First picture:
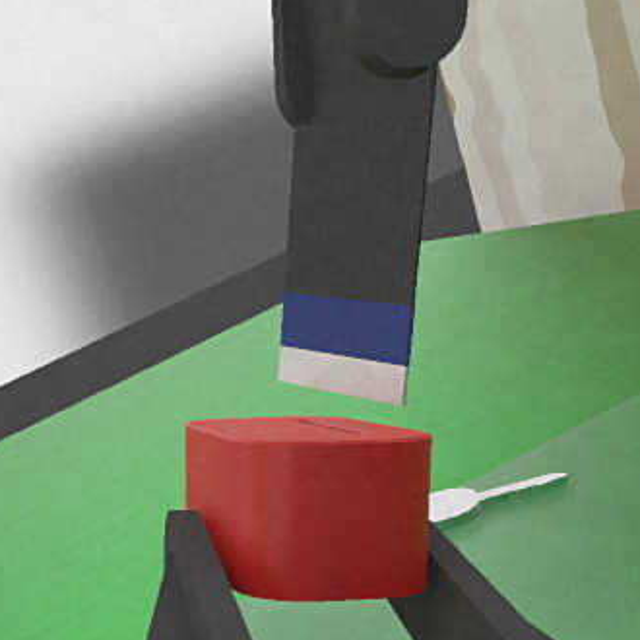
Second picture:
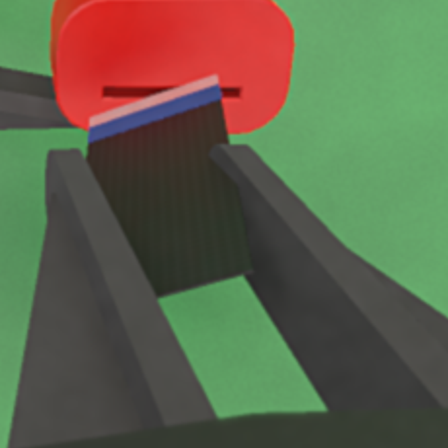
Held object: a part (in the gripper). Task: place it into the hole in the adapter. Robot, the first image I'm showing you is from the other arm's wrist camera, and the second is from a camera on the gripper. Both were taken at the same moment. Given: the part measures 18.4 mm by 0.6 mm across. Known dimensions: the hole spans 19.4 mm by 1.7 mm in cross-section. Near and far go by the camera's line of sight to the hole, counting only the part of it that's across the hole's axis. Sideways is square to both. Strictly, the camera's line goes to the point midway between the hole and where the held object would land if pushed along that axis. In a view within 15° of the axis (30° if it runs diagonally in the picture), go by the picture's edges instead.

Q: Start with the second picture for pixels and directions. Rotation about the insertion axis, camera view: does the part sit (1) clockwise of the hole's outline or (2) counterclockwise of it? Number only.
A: 2

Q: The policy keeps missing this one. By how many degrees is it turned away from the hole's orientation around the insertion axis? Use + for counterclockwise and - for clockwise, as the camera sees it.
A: 23.5°

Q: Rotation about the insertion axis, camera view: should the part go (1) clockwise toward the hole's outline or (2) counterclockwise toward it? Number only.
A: 1

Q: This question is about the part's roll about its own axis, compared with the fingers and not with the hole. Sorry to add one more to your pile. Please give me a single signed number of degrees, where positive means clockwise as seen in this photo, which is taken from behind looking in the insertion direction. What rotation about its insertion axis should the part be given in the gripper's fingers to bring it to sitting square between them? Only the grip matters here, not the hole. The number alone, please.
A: 23.5

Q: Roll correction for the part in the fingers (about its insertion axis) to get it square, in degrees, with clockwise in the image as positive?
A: 23.5°

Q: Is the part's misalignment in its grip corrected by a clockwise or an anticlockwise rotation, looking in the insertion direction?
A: Clockwise

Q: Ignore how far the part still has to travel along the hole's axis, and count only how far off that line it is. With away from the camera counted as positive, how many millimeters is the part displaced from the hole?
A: -2.0 mm

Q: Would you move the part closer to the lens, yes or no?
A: No

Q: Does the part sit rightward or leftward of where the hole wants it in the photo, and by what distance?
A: Leftward, 2.6 mm

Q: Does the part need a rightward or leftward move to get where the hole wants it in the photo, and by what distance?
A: Rightward, 2.6 mm

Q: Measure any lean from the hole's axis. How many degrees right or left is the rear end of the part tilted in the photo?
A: 6.6° left.
